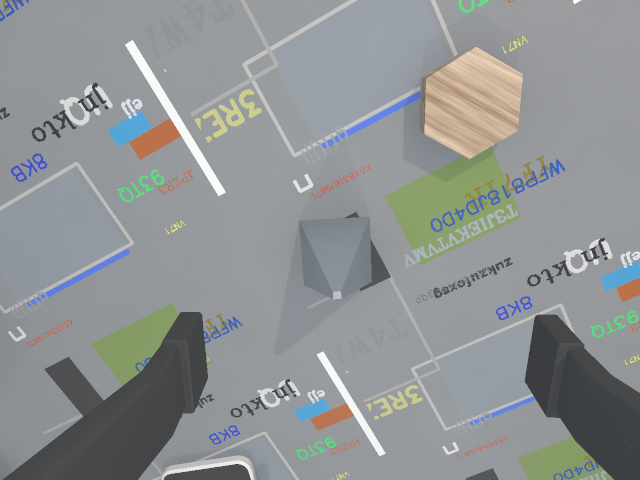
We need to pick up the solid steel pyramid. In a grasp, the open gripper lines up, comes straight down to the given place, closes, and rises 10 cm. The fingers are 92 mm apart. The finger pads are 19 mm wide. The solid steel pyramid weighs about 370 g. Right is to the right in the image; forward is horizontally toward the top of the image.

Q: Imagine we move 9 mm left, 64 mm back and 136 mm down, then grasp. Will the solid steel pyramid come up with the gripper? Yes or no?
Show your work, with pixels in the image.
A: Open fingertips: (255, 316) and (411, 318)
Their height above the table: 37 mm
Way in: clear.
Between the pads: nothing. They close 7 mm to the side of it.
Answer: No

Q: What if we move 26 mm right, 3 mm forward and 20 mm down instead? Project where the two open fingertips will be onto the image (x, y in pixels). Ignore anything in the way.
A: (299, 305) and (588, 307)

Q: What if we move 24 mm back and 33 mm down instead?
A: (232, 355) and (484, 357)

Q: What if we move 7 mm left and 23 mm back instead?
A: (188, 412) and (493, 416)

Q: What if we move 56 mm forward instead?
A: (188, 149) and (561, 149)

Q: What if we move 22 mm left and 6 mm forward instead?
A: (126, 327) and (452, 330)
